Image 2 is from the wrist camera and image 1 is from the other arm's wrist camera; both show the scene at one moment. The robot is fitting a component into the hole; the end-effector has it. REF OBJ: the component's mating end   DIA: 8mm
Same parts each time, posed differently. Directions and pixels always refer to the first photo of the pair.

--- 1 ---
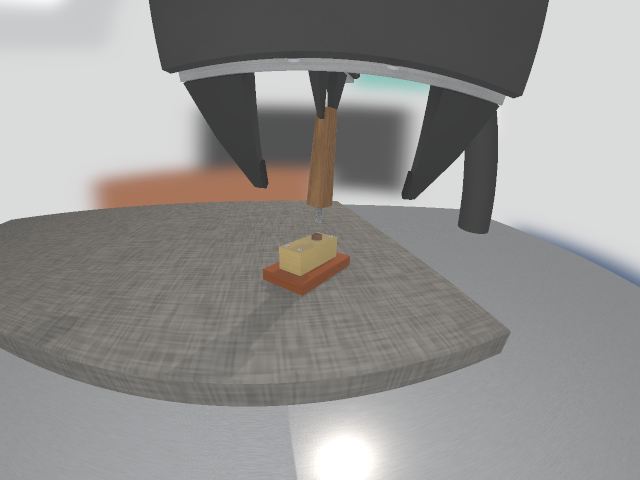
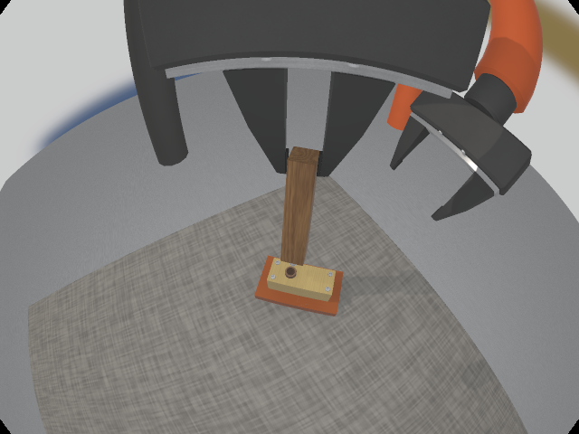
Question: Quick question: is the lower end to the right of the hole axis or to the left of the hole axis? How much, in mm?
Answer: 0.7 mm right
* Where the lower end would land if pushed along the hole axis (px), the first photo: (317, 235)
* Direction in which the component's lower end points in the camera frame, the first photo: [-0.08, 0.94, 0.34]

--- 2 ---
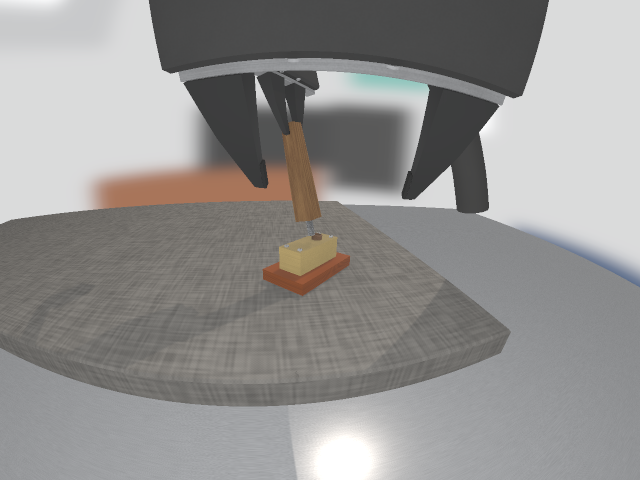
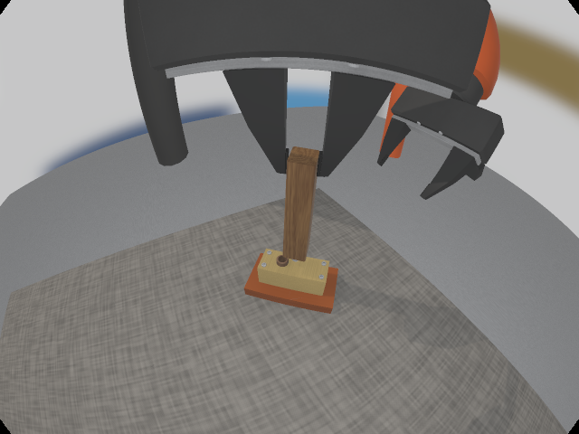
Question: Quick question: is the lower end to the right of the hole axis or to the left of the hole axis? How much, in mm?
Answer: 5.8 mm left
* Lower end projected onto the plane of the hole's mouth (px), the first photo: (311, 237)
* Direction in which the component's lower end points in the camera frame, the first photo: [0.18, 0.96, 0.22]
